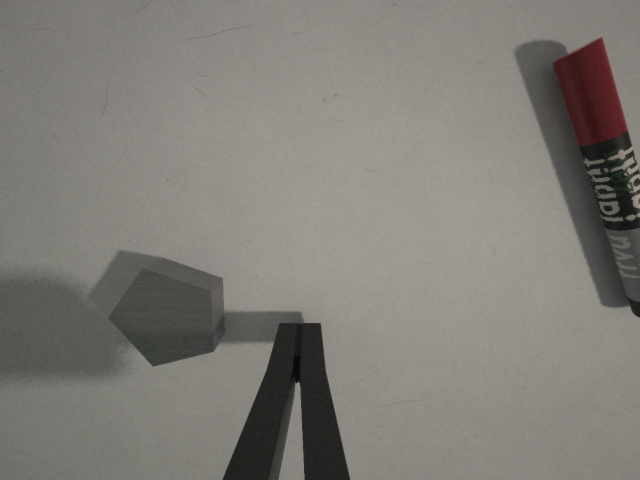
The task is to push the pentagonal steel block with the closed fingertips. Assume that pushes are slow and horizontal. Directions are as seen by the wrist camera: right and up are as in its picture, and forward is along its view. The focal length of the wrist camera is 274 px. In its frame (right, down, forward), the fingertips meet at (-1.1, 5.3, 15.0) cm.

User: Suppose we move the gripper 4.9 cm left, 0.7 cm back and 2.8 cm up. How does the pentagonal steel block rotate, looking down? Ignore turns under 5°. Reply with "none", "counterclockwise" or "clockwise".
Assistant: counterclockwise

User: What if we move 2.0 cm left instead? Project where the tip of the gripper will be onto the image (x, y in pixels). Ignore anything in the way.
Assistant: (263, 336)

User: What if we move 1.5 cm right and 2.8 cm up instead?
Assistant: (327, 284)

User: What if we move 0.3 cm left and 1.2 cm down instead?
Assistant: (295, 357)

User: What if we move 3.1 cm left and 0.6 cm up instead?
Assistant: (244, 325)

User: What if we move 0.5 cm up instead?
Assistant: (300, 327)

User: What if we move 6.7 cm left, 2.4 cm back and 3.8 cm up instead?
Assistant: (151, 272)
